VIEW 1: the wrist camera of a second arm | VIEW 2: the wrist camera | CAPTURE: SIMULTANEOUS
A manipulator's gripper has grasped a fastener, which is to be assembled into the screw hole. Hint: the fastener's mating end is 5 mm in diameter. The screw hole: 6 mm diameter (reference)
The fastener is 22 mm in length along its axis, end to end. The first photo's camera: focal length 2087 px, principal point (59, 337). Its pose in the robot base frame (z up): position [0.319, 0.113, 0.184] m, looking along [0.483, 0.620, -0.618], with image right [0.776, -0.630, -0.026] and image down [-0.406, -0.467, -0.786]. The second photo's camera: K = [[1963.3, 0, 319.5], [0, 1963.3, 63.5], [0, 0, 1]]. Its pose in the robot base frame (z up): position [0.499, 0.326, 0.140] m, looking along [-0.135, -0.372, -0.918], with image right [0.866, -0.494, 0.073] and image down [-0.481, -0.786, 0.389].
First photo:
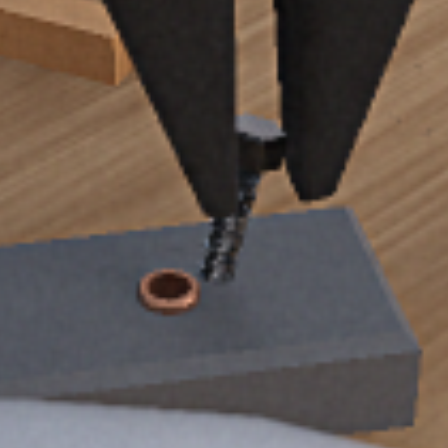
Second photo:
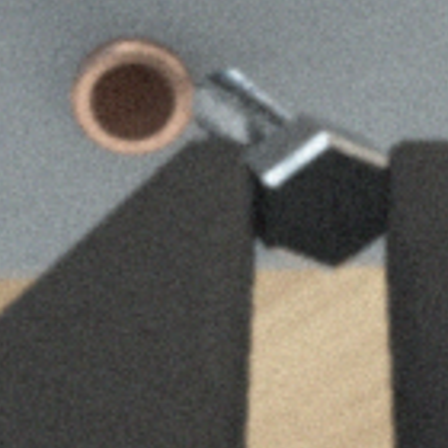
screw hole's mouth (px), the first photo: (168, 286)
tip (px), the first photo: (214, 275)
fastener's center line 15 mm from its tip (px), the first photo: (242, 175)
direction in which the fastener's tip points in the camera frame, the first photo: [-0.21, 0.86, 0.47]
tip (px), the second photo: (223, 102)
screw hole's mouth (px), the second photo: (132, 102)
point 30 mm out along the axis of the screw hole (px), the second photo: (124, 325)
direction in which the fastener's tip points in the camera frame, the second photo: [-0.33, -0.26, 0.91]
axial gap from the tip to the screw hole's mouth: 0.8 mm
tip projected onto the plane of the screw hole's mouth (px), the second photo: (223, 98)
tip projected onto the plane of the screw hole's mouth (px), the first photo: (214, 280)

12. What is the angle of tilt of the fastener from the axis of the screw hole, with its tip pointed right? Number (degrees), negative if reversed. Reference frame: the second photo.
-15

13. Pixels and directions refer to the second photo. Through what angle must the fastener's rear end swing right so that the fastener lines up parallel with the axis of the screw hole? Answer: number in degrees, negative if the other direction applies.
-15

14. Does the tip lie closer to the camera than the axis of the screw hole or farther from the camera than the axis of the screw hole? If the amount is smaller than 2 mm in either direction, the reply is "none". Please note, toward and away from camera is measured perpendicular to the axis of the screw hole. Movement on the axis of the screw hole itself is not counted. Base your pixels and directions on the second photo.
none

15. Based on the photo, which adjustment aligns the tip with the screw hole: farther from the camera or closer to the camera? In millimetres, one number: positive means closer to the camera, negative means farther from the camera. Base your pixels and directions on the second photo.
-0.2

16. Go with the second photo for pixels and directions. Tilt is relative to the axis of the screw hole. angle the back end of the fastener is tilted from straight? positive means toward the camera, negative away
+7°

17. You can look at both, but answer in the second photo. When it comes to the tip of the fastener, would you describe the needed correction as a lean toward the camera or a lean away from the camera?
Toward

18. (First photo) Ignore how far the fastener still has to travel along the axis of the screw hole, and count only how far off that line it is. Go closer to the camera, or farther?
Closer.

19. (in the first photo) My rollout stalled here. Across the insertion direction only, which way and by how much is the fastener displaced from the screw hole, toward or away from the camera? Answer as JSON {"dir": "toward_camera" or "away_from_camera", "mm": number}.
{"dir": "away_from_camera", "mm": 1.5}
